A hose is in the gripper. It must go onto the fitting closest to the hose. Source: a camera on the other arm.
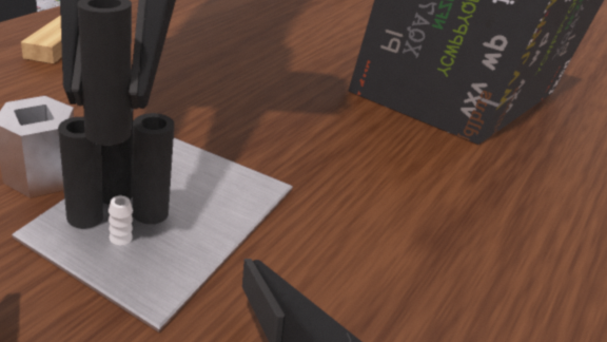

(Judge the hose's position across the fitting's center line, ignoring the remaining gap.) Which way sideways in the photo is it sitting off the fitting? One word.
left
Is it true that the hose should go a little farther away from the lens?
Yes
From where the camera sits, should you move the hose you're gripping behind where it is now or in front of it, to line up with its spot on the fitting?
Behind
